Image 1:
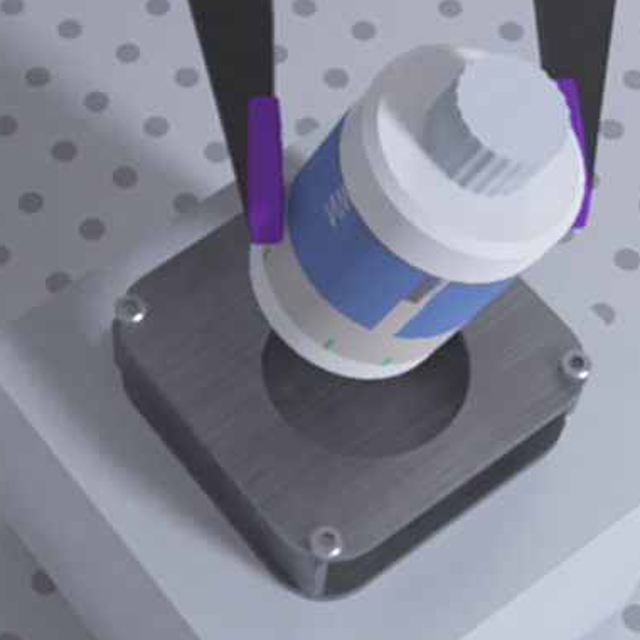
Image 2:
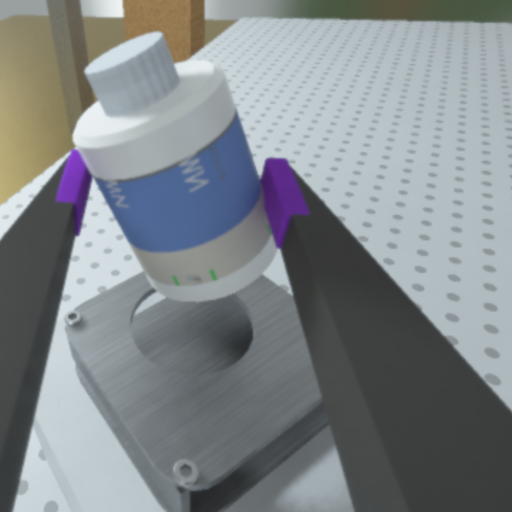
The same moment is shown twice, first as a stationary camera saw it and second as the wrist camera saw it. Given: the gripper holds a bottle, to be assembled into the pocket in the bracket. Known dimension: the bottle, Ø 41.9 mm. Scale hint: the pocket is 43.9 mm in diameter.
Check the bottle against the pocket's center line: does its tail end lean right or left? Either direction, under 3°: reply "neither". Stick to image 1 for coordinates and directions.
Right
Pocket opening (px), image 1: [365, 363]
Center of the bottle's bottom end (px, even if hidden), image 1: [346, 283]
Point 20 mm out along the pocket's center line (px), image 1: [374, 317]
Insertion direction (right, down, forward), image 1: [0.00, 0.48, 0.88]
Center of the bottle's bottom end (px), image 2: [211, 256]
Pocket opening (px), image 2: [190, 321]
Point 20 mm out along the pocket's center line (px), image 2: [190, 282]
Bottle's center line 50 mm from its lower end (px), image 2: [150, 117]
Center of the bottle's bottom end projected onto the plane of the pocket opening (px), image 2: [209, 323]
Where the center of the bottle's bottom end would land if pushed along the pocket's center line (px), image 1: [334, 359]

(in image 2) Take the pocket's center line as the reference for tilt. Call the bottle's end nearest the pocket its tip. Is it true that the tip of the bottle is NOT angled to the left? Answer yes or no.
yes
